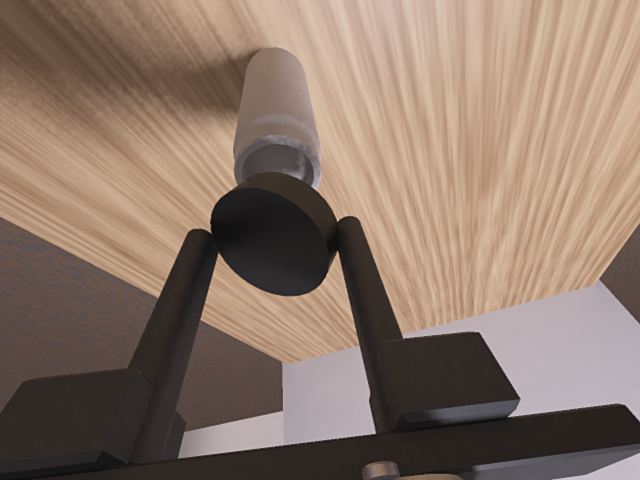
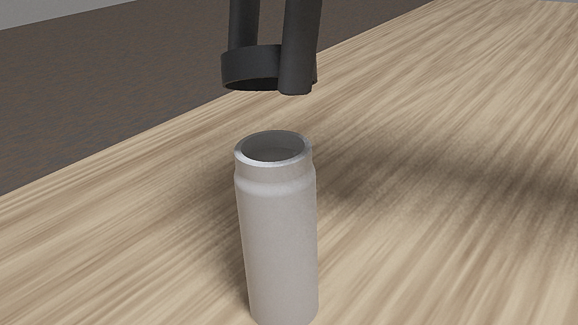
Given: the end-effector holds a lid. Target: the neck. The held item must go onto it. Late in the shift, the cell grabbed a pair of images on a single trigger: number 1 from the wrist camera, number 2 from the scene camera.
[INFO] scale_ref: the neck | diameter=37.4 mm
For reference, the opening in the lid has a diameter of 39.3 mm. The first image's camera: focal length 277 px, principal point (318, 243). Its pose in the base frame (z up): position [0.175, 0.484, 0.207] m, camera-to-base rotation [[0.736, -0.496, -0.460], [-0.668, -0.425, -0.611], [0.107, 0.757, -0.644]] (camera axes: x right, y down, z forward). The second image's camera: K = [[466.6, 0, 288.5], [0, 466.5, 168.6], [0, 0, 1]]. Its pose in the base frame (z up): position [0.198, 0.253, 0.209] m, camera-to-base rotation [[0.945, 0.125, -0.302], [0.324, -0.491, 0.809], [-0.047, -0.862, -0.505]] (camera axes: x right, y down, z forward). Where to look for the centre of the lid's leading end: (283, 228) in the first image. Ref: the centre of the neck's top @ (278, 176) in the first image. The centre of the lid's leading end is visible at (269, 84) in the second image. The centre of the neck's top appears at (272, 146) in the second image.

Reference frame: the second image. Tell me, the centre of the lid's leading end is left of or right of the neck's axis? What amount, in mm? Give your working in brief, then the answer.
Leading end at (269, 84), neck at (272, 146)
Gap along the axis ≈ 31.1 mm
Pushed straight on, it lands at (274, 147)
Its miss has a component of 1.6 px right
Scale that way ≈ 2.1 px/mm
Offset = 1.6 / 2.1 = 0.8 mm
Answer: right, 0.8 mm
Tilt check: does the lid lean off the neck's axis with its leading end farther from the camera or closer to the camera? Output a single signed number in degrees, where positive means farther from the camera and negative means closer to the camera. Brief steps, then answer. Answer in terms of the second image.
If it were straight, the lid would be seen about 70° from end-on
It's seen about 98° from end-on
Its rear end leans 98 - 70 = 28° farther from the camera, so its leading end points closer to the camera
Answer: -28
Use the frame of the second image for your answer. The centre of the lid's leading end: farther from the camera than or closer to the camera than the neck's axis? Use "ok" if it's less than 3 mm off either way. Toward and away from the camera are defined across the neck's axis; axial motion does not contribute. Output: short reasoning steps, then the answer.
The second image: leading end at (269, 84), neck at (272, 146)
The first image: leading end at (283, 228), neck at (278, 176)
Let g be the gap along the axis, d the offset away from the second image's camera, and s the offset to the right in the second image
s ≈ 0.8 mm
In the second image it looks 27.1 mm out along the axis: 0.89 g + 0.46 d = 27.1
In the first image it looks 1.3 mm across the axis (right is positive): -0.94 d + 0.34 s = 1.3
Solving: g = 31.0 mm, d = -1.1 mm
Answer: ok
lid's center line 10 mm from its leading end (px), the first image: (270, 243)
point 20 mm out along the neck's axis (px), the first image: (279, 208)
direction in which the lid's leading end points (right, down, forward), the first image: [0.32, -0.56, 0.77]
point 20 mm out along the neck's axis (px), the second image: (269, 107)
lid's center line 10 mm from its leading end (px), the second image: (268, 61)
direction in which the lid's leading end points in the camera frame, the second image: [0.05, 1.00, 0.03]
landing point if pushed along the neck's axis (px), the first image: (281, 176)
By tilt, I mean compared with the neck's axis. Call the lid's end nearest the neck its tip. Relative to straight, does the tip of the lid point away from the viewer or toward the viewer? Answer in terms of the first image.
away
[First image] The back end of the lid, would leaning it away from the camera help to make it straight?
Yes
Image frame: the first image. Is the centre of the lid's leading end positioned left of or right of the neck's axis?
right
